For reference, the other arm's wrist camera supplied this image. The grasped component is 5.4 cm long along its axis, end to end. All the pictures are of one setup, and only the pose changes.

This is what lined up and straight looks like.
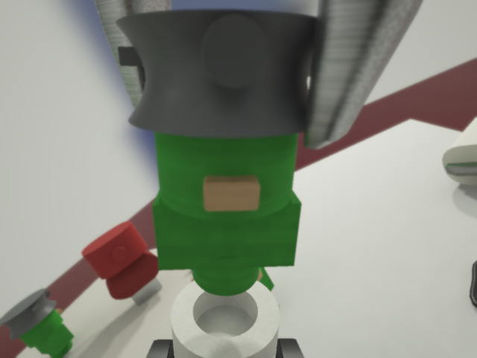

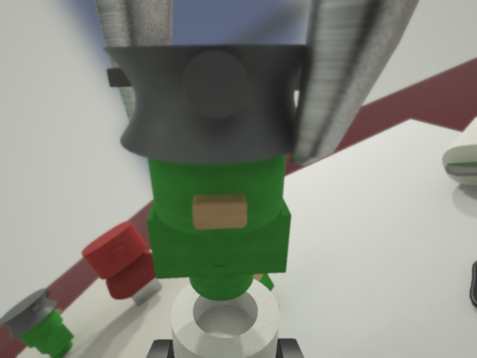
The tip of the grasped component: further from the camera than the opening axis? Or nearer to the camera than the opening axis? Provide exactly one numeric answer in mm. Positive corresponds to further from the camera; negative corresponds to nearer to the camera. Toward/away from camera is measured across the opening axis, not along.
1.8
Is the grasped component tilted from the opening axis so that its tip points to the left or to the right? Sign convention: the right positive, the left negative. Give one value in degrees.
1
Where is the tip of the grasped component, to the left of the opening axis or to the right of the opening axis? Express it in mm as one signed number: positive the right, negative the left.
-1.0
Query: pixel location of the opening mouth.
[225, 308]

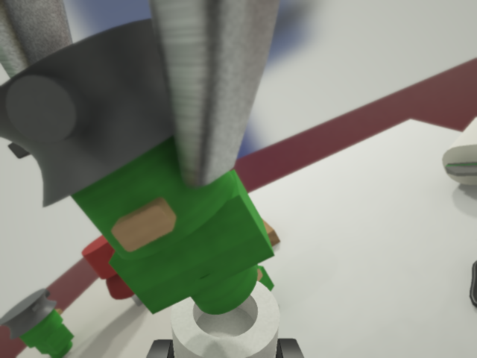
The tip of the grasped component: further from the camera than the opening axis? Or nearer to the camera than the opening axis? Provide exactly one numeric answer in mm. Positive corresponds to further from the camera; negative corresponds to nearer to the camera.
-3.3
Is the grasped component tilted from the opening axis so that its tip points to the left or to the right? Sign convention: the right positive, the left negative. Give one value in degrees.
29
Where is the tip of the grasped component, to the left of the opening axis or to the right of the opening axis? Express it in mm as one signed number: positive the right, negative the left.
0.7
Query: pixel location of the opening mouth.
[225, 308]

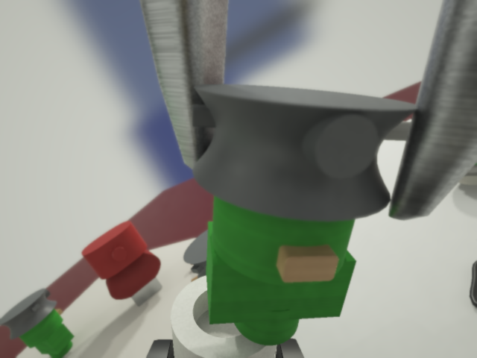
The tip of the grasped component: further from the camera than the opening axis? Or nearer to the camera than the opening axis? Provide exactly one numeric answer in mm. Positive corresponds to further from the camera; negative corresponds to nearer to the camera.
-3.4
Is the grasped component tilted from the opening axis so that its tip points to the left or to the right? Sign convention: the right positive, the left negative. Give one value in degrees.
-3
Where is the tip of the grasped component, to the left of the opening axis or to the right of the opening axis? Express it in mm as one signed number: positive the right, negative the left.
10.1
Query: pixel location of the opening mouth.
[225, 308]
